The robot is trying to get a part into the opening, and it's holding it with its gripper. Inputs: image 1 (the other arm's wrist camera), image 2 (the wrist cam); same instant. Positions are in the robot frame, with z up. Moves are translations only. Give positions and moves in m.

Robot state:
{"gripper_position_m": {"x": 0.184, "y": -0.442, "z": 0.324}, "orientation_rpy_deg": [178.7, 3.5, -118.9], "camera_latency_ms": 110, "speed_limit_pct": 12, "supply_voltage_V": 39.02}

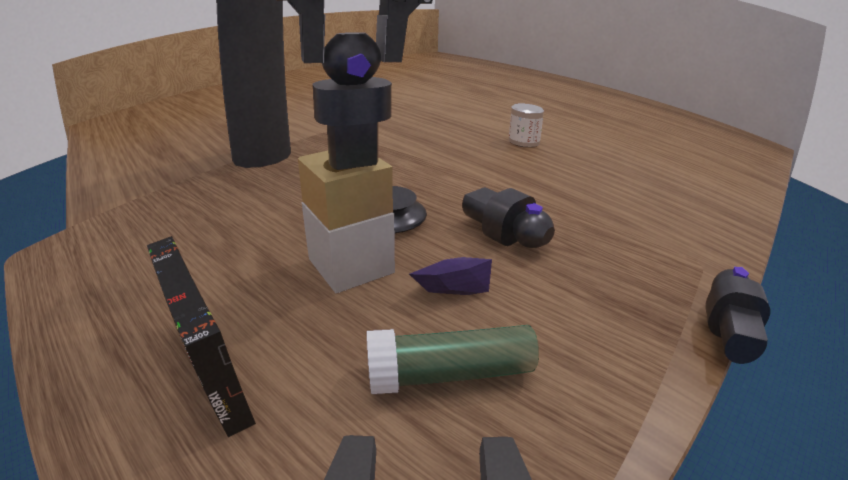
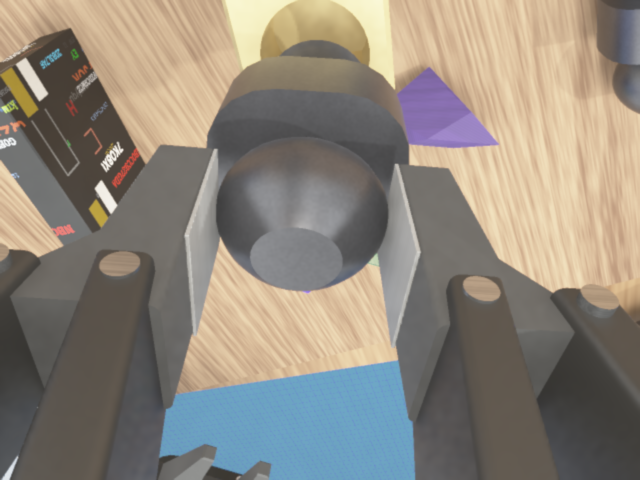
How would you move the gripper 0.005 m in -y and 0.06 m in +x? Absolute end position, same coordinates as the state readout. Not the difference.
{"x": 0.244, "y": -0.447, "z": 0.324}
